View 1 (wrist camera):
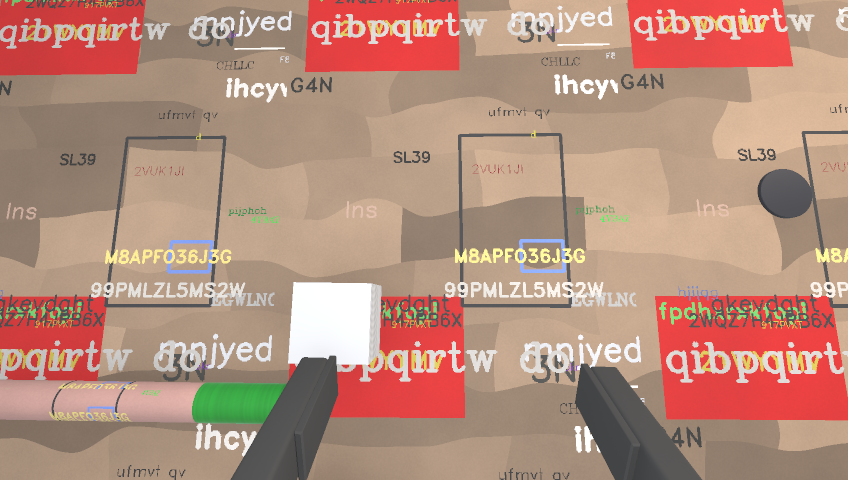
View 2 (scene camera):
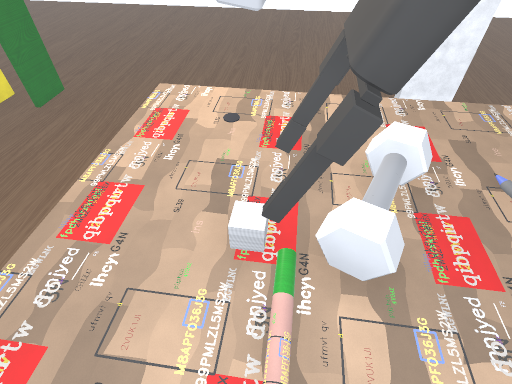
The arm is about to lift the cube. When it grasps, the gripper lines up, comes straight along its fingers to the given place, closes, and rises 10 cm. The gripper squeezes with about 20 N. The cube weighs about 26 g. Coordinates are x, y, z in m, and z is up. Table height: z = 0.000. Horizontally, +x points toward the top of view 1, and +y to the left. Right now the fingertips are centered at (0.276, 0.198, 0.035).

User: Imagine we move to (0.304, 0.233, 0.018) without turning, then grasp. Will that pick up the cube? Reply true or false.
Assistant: true
